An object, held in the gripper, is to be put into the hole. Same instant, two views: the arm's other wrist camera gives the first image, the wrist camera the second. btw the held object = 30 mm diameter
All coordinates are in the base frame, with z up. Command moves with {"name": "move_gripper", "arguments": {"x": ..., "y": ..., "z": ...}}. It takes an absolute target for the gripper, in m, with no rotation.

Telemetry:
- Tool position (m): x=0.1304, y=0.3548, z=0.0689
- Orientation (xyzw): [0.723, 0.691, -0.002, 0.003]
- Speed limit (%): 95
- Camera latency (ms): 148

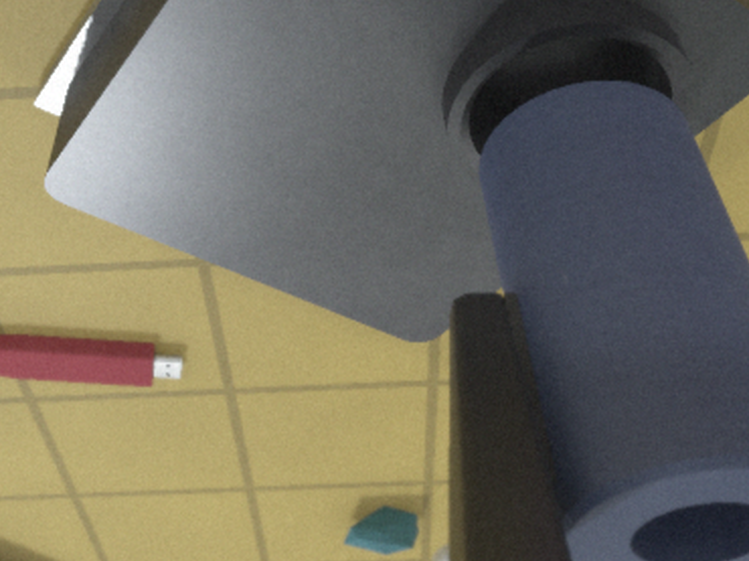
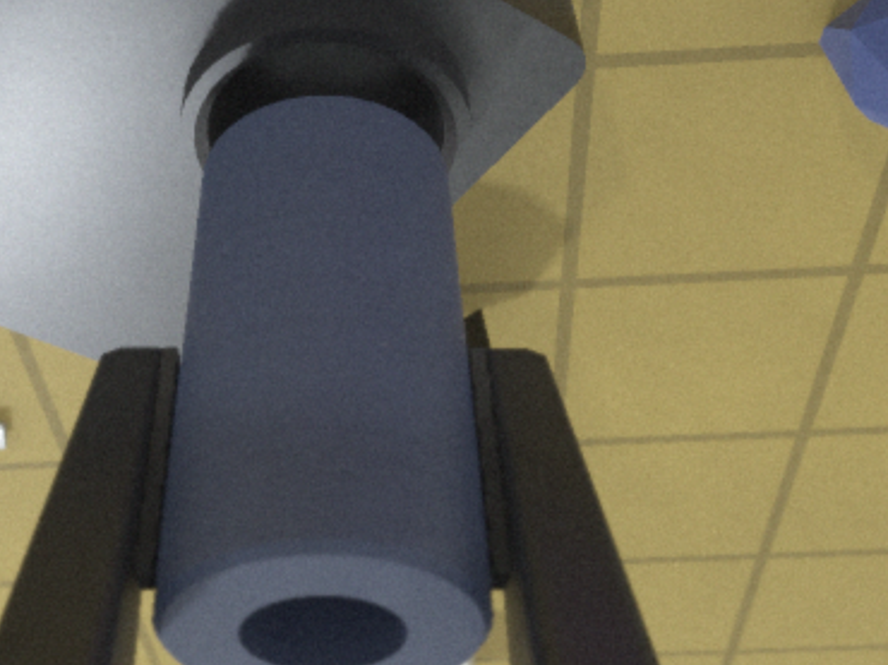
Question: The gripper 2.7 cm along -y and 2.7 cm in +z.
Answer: {"name": "move_gripper", "arguments": {"x": 0.1304, "y": 0.3278, "z": 0.0959}}

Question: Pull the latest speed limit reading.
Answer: 95%
